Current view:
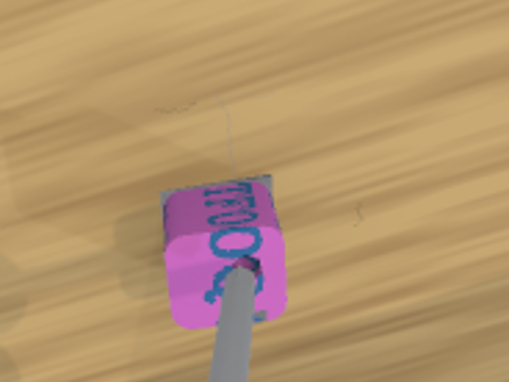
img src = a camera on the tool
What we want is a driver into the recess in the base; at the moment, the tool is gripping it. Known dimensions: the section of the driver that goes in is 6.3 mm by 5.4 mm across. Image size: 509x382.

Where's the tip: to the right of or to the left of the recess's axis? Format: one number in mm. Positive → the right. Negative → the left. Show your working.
Tip at [240, 280], recess at [246, 268]
Gap along the axis ≈ 6.8 mm
Pushed straight in, it lands at [238, 266]
Its miss has a component of 7.9 px to the left
Scale that way ≈ 4.94 px/mm
Offset = 7.9 / 4.94 = 1.6 mm
=> -1.6
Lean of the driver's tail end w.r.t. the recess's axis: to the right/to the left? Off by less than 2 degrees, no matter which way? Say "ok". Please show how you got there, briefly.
Tip at [240, 280]
30 mm back along its center line: [233, 340]
If it were straight, that would be at [253, 349]
The difference has a component of 18.2 px to the left
At about 5.75 px/mm, that's 18.2 / 5.75 = 3.2 mm
Its tail end leans asin(3.2 / 30) = 6° that way, so its tip points to the right
=> left
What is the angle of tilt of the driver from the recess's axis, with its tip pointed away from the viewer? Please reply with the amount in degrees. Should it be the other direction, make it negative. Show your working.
Tip at [240, 280]
30 mm back along its center line: [233, 340]
If it were straight, that would be at [253, 349]
The difference has a component of 11.8 px toward the viewer
At about 5.03 px/mm, that's 11.8 / 5.03 = 2.3 mm
Its tail end leans asin(2.3 / 30) = 4° that way, so its tip points away from the viewer
=> 4
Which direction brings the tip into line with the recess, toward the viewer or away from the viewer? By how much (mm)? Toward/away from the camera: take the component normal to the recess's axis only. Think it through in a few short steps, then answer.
Tip at [240, 280], recess at [246, 268]
Gap along the axis ≈ 6.8 mm
Pushed straight in, it lands at [238, 266]
Its miss has a component of 3.9 px toward the viewer
Scale that way ≈ 4.48 px/mm
Offset = 3.9 / 4.48 = 0.9 mm
=> away, 0.9 mm
